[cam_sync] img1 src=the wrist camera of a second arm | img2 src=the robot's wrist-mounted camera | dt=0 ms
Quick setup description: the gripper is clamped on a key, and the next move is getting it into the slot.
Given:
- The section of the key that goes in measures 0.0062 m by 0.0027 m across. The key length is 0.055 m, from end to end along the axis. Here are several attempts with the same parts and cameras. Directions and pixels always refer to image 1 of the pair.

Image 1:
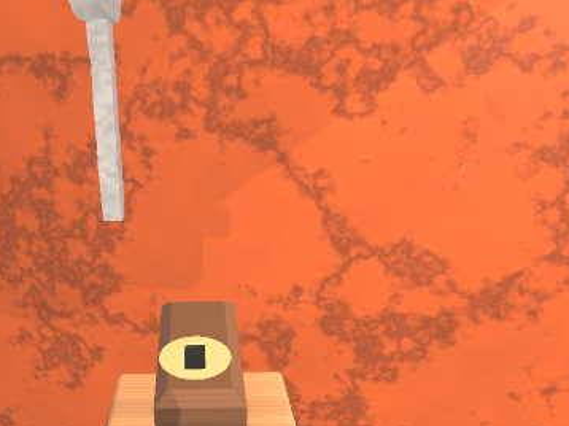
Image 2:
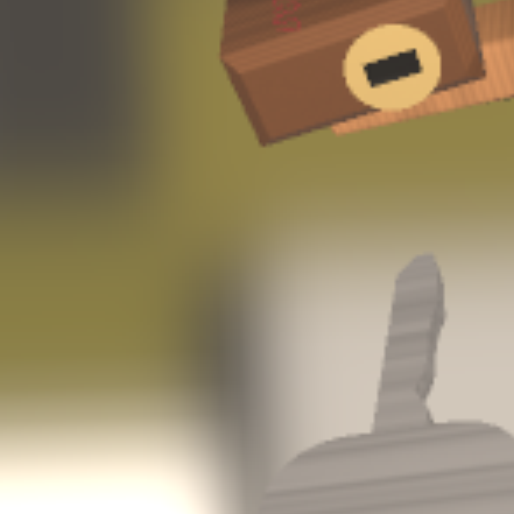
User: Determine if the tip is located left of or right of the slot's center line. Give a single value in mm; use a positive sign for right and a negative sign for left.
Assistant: -12
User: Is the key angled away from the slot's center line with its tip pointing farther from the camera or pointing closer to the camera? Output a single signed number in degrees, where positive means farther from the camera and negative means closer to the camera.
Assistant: -8.8
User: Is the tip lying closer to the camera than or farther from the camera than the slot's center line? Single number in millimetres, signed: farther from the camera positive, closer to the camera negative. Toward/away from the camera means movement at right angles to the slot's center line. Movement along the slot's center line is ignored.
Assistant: 1
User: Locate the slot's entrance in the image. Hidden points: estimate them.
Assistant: (194, 356)
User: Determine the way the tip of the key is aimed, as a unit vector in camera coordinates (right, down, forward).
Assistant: [0.04, 0.94, 0.34]

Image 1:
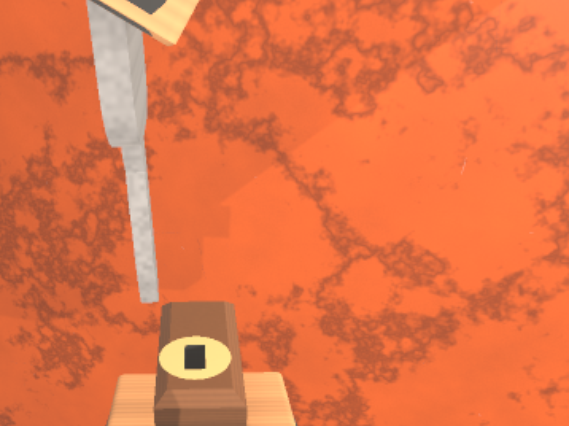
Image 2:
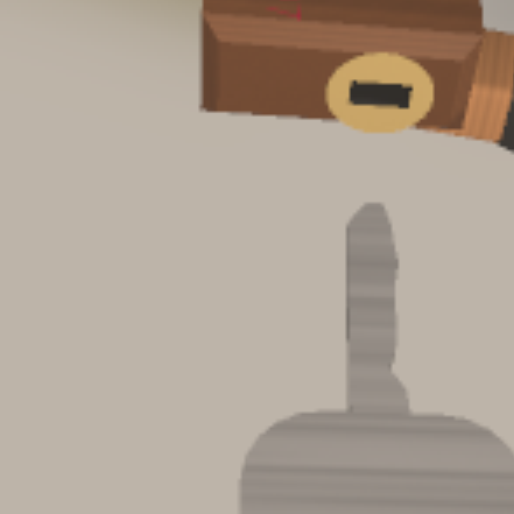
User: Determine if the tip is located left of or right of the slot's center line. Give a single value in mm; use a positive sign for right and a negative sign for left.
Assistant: -7
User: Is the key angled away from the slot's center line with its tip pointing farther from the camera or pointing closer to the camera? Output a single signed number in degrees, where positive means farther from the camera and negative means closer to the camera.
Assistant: 1.4
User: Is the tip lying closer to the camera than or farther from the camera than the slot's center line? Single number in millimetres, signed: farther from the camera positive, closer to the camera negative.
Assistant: 0
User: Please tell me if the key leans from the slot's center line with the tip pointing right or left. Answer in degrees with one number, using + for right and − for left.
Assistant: 2.0
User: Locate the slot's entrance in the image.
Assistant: (194, 356)
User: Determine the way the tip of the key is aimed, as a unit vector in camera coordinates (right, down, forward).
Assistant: [0.07, 0.86, 0.50]

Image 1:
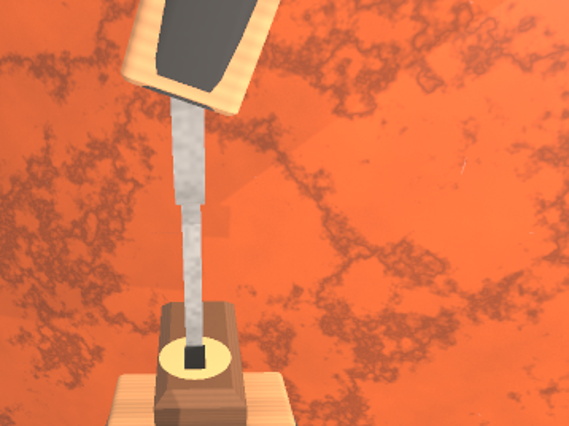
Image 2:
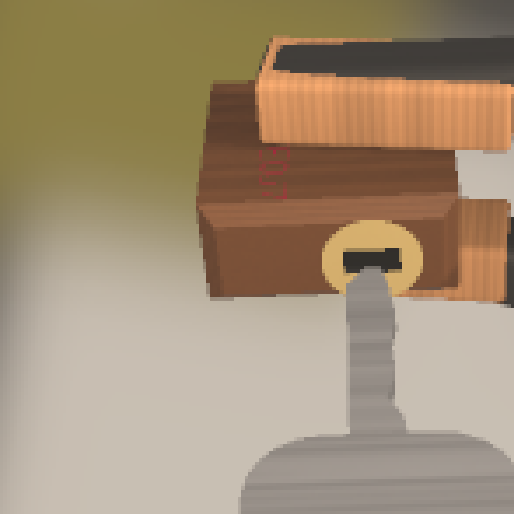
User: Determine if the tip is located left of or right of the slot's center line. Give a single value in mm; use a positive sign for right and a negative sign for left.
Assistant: 0
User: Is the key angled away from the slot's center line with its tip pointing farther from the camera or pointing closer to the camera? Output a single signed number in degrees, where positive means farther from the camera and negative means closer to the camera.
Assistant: 0.0
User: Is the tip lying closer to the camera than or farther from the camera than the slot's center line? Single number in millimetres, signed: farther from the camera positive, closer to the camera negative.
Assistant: 0
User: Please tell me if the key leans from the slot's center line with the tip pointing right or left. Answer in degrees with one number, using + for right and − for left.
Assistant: 0.0
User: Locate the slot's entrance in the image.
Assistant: (194, 356)
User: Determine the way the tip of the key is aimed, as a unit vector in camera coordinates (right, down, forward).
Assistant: [0.04, 0.88, 0.48]

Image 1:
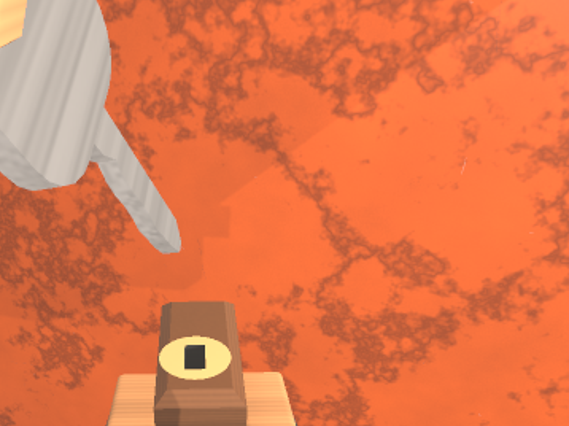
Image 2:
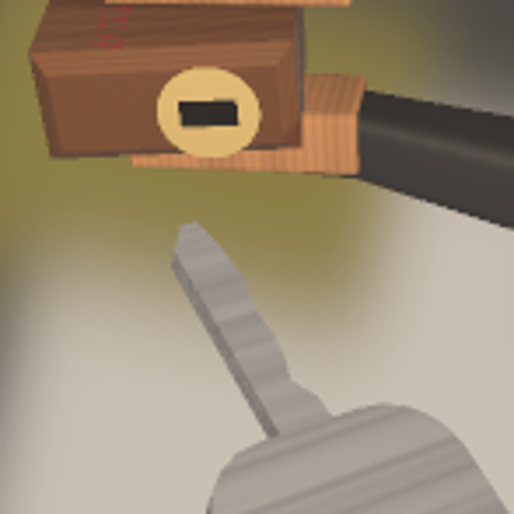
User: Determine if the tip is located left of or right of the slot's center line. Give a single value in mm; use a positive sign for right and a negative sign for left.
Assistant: -3
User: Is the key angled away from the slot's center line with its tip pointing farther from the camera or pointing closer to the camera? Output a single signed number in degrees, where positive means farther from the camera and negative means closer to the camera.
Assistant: 28.8
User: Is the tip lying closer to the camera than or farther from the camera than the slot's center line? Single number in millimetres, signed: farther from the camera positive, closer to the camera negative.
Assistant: 1
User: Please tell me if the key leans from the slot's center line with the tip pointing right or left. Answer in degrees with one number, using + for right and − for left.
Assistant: 19.8
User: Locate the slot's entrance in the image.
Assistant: (194, 356)
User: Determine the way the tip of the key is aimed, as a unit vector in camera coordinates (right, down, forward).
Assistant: [0.37, 0.49, 0.79]

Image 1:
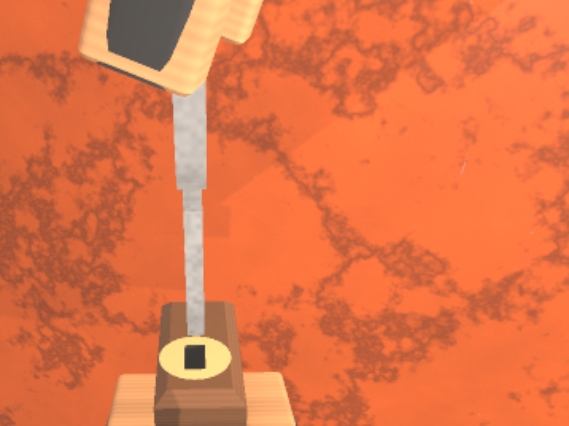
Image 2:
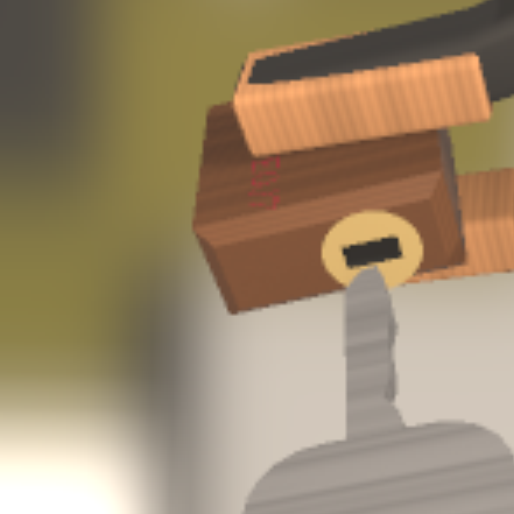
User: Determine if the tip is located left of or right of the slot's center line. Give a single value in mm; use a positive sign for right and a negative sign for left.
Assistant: 0
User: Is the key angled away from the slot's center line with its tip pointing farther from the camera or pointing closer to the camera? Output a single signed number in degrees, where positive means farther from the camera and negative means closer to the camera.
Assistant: 0.0
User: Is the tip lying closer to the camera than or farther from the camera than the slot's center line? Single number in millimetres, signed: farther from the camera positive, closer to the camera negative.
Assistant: 0
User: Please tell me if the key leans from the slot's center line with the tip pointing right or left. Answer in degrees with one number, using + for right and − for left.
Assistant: 0.1
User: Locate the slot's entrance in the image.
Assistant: (194, 356)
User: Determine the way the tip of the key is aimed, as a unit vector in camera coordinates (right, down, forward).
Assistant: [0.04, 0.88, 0.48]

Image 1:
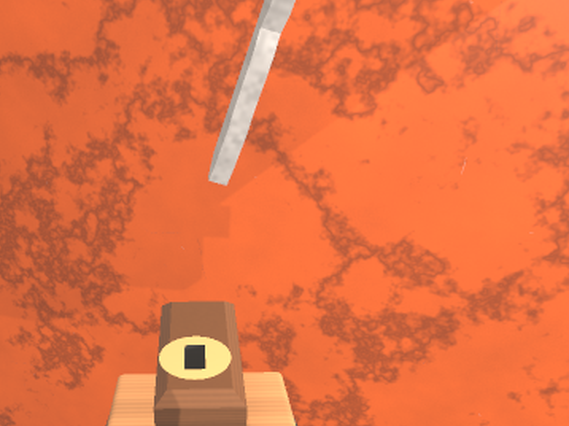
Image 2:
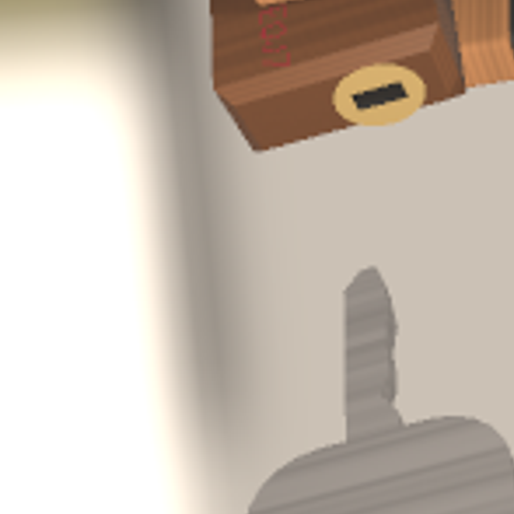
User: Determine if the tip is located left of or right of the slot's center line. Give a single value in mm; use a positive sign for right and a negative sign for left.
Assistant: 4
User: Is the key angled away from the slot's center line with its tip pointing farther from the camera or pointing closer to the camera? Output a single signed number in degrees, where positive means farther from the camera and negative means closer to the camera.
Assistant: 2.1
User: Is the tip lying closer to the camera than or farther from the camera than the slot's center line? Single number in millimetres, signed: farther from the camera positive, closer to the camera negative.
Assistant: 3
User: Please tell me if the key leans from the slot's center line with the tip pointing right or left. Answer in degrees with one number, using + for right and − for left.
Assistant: -18.2
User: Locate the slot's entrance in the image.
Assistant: (194, 356)
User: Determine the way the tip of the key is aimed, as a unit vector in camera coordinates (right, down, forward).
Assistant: [-0.28, 0.82, 0.50]
